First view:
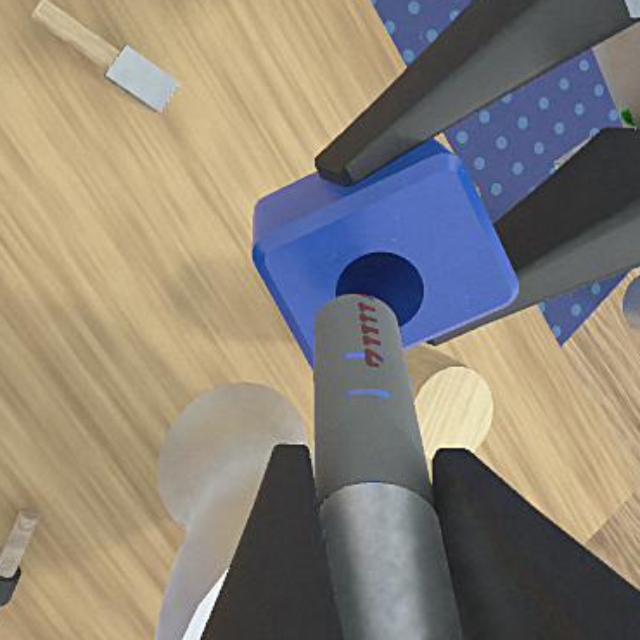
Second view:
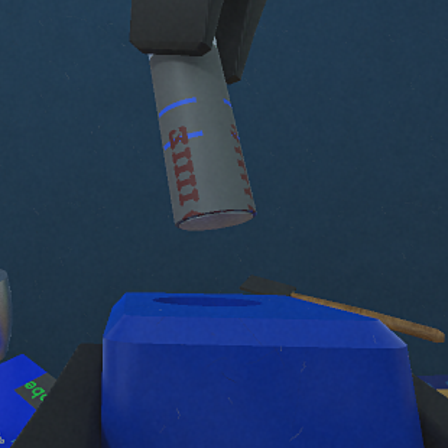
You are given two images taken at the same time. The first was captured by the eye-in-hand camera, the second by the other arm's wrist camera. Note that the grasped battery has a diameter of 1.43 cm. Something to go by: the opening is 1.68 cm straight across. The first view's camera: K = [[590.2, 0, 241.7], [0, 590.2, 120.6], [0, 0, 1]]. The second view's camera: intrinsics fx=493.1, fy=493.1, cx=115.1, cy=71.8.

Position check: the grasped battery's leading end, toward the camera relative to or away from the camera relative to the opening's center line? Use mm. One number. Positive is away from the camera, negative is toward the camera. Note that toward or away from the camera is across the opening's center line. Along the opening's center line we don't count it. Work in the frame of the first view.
-2.3
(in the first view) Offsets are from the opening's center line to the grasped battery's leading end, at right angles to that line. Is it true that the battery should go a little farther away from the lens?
Yes
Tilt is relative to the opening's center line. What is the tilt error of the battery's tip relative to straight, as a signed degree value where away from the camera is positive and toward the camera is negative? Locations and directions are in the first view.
-8°
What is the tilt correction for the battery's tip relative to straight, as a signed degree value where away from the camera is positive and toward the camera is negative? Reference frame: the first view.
+8°
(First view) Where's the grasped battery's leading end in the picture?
(354, 326)
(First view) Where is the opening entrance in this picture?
(379, 292)
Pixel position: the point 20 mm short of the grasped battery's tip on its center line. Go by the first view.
(365, 427)
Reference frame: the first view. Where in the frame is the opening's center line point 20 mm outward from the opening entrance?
(404, 355)
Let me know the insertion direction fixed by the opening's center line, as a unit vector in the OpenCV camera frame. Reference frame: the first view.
[0.03, -0.21, 0.98]
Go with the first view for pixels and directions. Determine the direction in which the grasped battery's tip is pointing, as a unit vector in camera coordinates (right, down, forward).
[0.10, -0.37, 0.92]
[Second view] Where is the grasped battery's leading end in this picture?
(215, 222)
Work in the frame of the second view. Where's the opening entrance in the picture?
(206, 301)
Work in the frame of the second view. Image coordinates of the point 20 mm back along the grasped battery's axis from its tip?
(195, 117)
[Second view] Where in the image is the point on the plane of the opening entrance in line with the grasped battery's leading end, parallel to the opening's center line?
(219, 298)
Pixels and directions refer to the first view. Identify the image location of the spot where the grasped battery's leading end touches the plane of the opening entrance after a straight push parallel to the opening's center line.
(344, 291)
